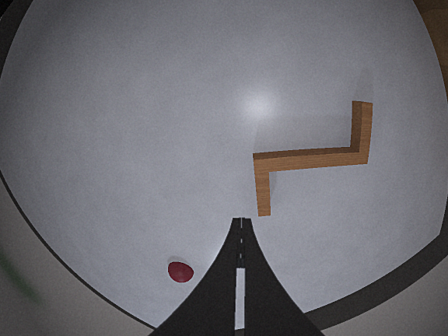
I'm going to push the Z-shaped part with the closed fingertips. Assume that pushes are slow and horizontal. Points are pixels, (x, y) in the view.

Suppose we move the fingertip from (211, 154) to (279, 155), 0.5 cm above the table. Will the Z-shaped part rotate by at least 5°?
No

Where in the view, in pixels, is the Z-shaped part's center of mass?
(313, 157)
